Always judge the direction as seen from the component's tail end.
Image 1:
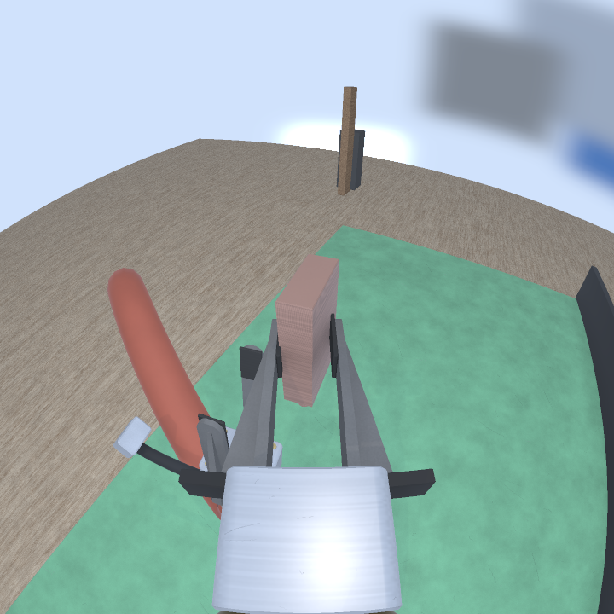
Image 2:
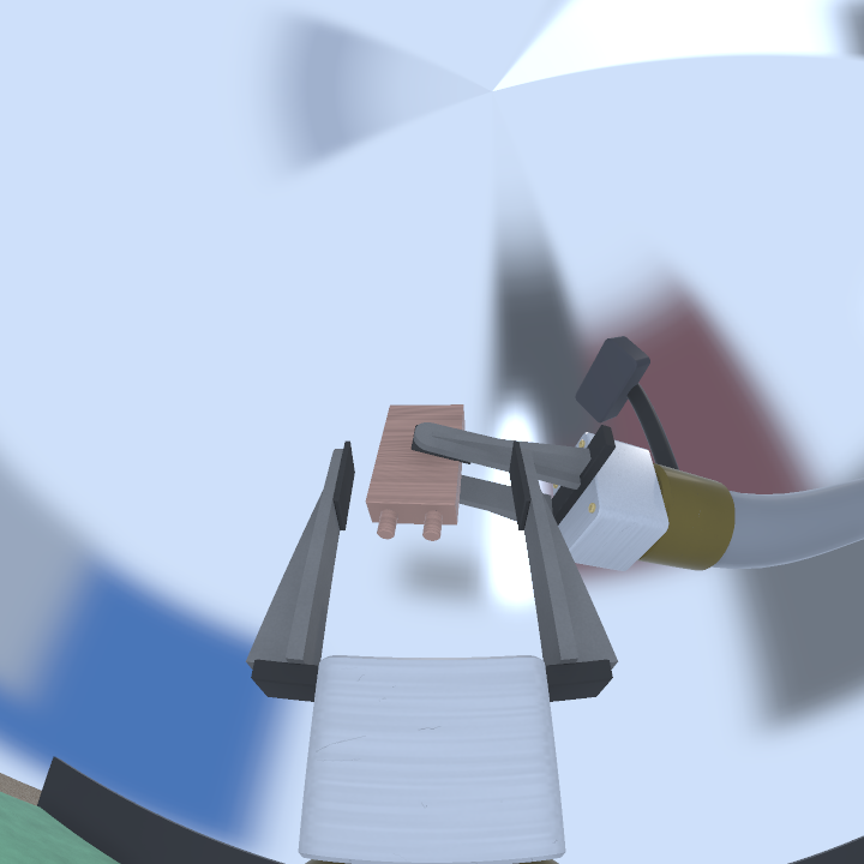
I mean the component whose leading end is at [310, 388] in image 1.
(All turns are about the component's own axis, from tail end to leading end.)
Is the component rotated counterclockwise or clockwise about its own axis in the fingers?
Clockwise
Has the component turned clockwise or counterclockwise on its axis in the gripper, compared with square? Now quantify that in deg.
Clockwise, 19 deg
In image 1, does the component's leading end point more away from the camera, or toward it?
Away
